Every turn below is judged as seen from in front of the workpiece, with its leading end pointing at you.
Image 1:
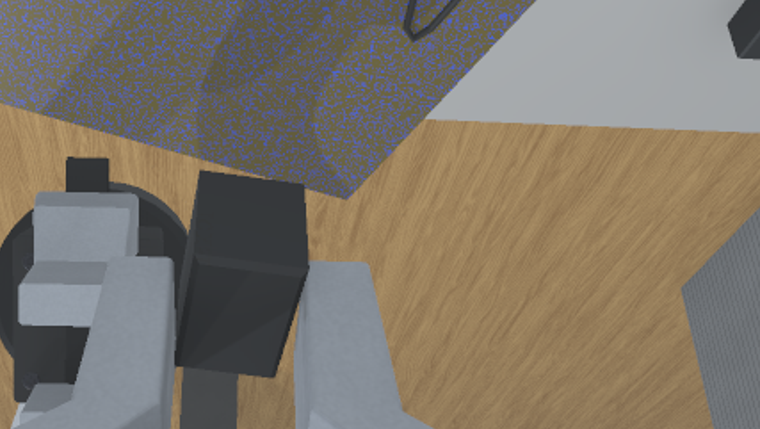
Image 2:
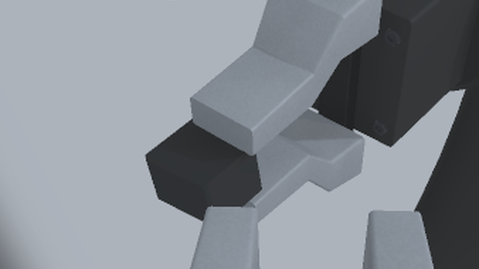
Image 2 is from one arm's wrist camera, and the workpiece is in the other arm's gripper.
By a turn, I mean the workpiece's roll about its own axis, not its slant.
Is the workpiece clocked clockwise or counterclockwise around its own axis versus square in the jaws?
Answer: Counterclockwise
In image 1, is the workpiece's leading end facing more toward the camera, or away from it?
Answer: Away
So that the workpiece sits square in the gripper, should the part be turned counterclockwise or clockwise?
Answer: Clockwise
